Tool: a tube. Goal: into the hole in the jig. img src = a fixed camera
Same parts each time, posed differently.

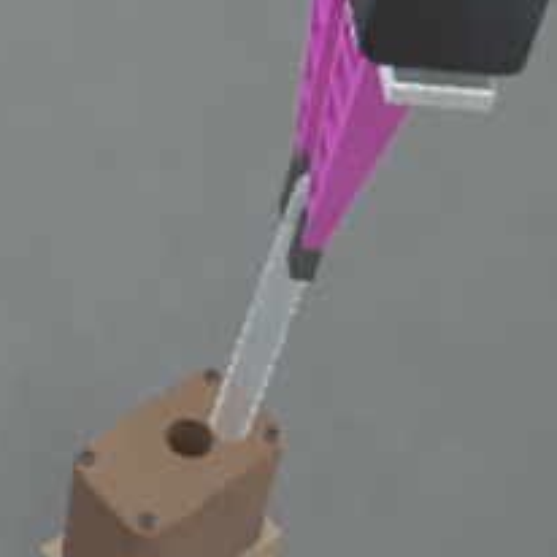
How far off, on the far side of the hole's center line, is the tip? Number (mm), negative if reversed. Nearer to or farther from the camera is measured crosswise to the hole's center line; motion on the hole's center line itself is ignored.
-8.8

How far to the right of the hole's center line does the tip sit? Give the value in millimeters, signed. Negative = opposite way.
+11.5

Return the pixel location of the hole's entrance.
(189, 437)

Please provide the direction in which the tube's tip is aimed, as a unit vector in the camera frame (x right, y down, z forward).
[-0.20, 0.77, 0.60]

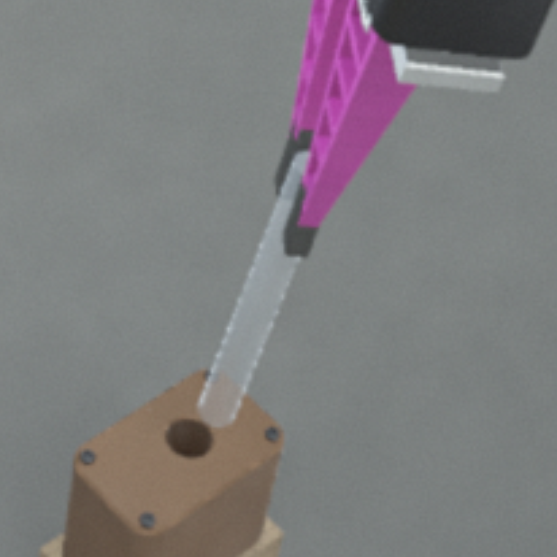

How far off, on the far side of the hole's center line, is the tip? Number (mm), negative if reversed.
-1.5

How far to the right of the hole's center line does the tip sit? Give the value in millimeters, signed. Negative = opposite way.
+6.6

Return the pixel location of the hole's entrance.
(189, 437)

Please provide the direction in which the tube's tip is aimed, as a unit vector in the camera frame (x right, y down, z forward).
[-0.24, 0.80, 0.55]

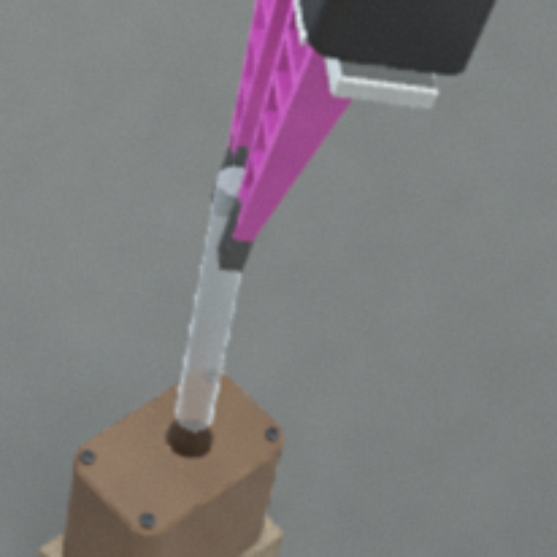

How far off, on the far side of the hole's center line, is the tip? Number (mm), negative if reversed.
0.0

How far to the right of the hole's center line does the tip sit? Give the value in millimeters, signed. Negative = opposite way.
0.0

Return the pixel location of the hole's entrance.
(189, 437)

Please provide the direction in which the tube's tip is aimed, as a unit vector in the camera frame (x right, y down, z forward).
[-0.10, 0.78, 0.62]

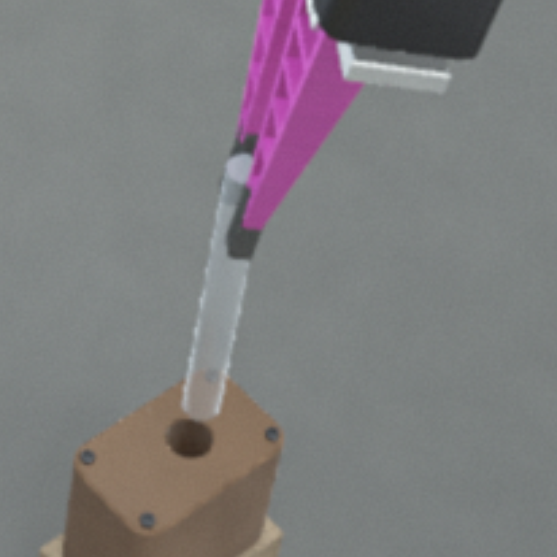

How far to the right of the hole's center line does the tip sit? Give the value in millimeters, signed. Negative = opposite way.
+1.7

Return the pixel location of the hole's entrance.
(189, 437)

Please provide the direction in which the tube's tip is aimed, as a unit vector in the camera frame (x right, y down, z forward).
[-0.10, 0.78, 0.62]

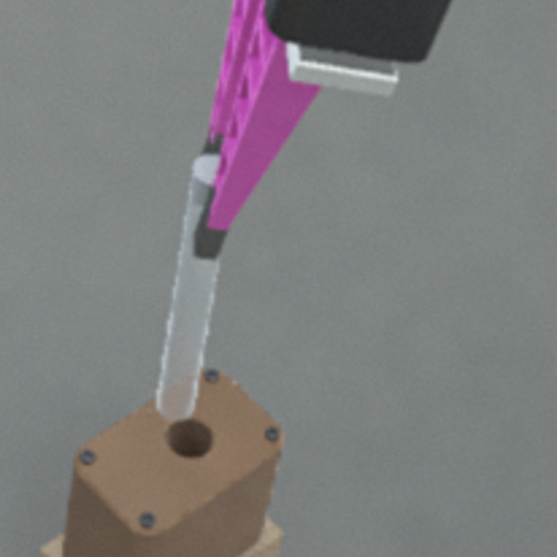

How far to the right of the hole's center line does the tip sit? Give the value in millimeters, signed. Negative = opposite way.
-6.4

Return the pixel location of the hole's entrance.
(189, 437)

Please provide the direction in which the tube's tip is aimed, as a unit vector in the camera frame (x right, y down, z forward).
[-0.09, 0.78, 0.62]

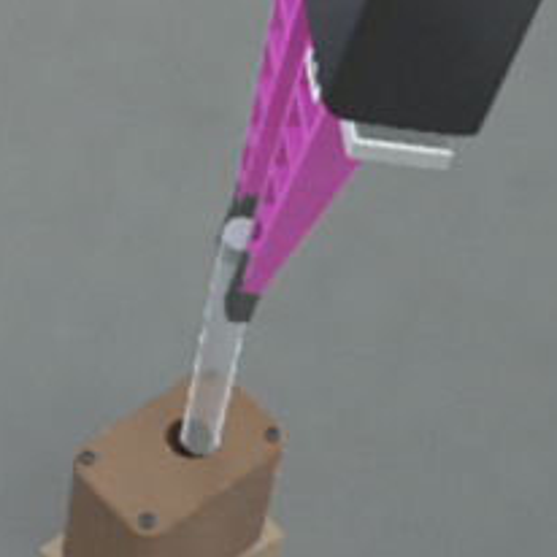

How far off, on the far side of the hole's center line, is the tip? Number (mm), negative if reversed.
-1.1

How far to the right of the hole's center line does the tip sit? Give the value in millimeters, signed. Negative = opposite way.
+3.2

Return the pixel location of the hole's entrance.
(189, 437)

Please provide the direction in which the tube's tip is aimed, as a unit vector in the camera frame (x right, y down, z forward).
[-0.10, 0.72, 0.68]
